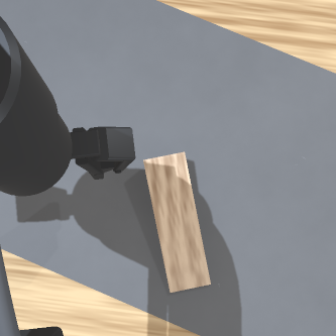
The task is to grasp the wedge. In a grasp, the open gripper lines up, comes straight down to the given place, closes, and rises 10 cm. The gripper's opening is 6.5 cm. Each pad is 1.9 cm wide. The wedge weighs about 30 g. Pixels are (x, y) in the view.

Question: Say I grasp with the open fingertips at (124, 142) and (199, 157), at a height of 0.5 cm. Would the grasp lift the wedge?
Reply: No
